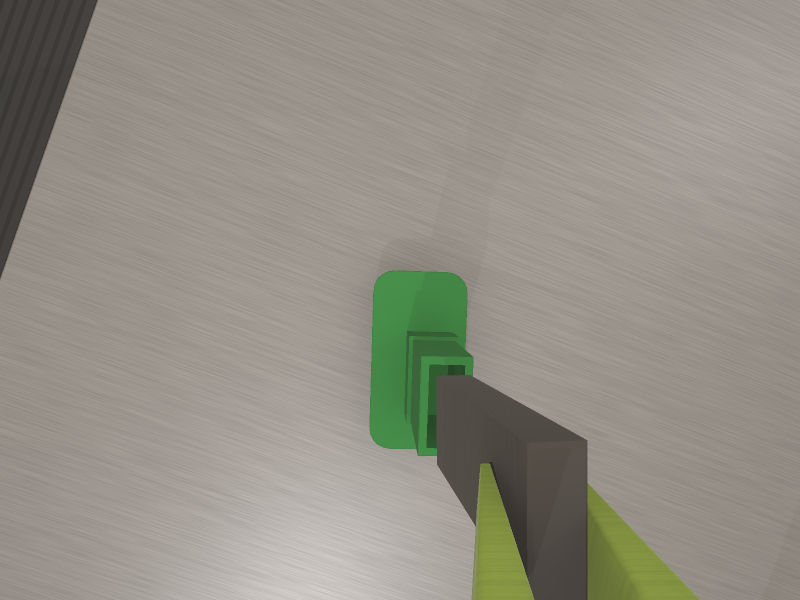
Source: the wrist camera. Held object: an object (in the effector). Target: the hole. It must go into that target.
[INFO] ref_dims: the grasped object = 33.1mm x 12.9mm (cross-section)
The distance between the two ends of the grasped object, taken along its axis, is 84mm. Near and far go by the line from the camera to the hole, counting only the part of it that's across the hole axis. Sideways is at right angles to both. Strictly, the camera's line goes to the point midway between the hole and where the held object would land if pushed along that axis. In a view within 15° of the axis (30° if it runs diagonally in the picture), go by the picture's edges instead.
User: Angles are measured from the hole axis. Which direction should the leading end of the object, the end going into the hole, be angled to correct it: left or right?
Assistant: right

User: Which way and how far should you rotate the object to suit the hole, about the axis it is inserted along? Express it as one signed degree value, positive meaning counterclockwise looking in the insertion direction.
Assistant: -2°

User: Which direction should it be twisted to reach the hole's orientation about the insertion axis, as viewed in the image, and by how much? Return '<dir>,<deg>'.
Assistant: clockwise,2

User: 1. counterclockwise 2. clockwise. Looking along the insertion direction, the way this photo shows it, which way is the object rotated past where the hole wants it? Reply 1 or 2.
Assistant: 1
